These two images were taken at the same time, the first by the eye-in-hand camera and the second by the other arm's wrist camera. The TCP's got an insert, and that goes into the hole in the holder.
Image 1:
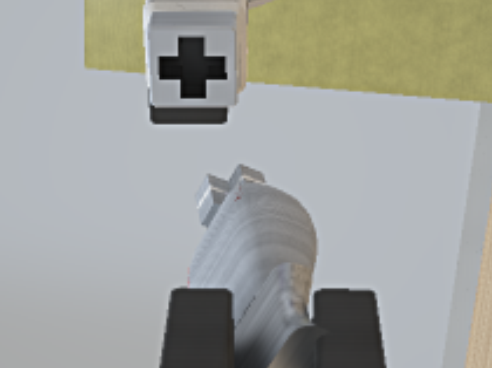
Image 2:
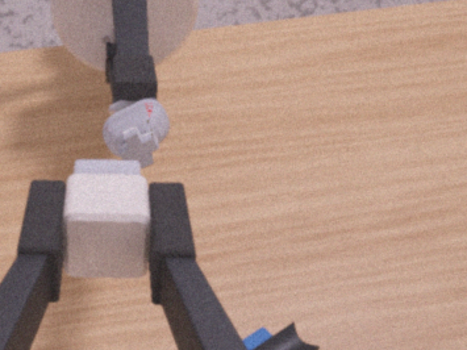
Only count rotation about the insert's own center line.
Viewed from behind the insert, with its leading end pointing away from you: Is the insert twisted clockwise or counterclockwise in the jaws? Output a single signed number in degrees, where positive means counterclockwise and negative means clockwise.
-29
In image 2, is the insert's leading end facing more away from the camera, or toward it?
toward
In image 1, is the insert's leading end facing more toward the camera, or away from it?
away
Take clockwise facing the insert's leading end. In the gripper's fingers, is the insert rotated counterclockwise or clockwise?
counterclockwise
